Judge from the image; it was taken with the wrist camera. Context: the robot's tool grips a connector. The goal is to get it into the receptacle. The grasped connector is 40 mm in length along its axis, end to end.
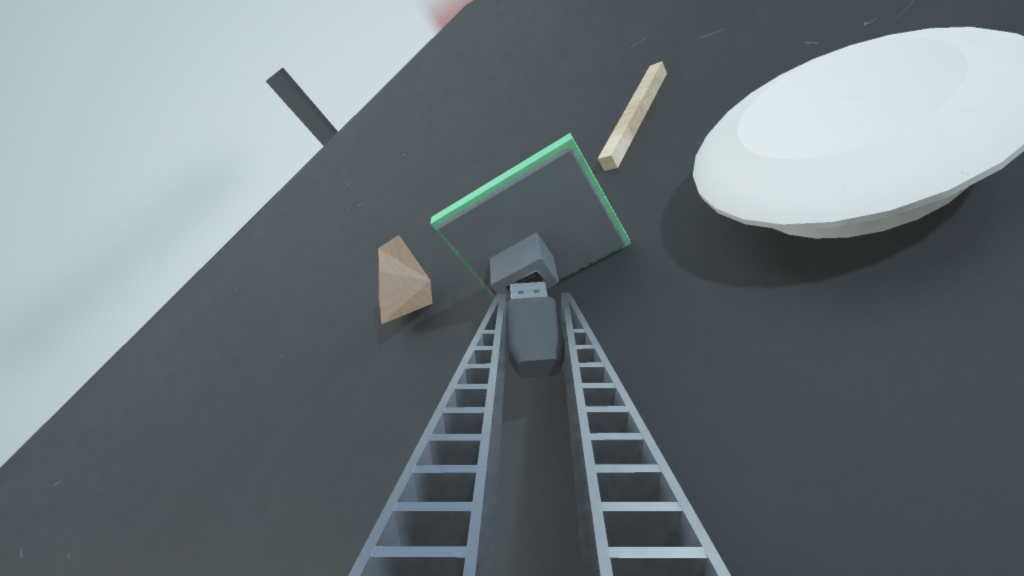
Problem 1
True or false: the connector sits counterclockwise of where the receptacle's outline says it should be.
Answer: False.
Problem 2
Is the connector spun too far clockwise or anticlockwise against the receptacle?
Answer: clockwise
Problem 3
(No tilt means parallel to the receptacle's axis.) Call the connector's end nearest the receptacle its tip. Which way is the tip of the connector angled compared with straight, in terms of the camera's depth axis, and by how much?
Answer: Away from the camera, 3°
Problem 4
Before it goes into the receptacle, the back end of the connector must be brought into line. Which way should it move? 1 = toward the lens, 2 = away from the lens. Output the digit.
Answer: 2
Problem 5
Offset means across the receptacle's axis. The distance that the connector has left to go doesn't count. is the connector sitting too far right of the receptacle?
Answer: yes
